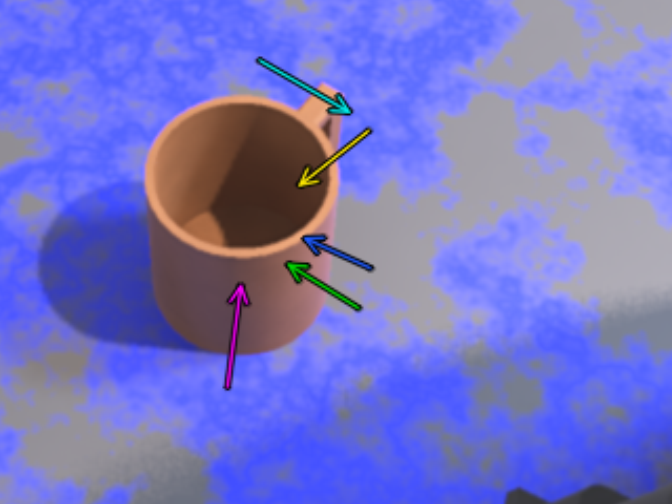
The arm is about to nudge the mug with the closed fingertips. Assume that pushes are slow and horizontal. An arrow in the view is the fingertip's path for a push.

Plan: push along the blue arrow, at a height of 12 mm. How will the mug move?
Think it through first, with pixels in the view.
The push goes from [370, 268] to [305, 238].
In the view, it goes mostly left.
The center of mass is at [249, 226]. Projected to the push's height, it's at [248, 255].
The push's line passes above the center of mass.
Pushing left, above the center of mass, turns it counterclockwise.
Answer: It slides, and turns counterclockwise by about 10° (seen from above).
